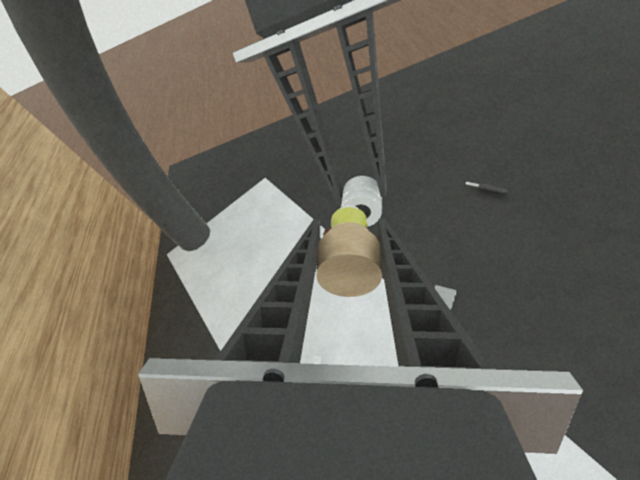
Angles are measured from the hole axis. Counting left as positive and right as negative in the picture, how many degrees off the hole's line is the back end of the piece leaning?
-4°
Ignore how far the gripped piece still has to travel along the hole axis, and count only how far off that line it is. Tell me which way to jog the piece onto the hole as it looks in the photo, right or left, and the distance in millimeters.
Right, 7.2 millimeters
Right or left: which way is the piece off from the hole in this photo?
It's off to the left.
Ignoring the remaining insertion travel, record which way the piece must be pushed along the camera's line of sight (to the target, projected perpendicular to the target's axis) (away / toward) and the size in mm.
Away, 21.8 mm
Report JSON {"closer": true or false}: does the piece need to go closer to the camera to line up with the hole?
{"closer": false}
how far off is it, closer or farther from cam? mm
closer, 21.8 mm
